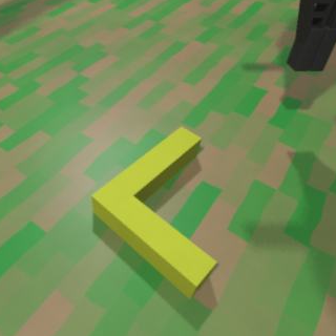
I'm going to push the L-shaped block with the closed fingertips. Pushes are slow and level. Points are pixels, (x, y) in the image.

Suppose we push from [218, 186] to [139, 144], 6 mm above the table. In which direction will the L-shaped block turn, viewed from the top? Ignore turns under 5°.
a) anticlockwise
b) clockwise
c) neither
a
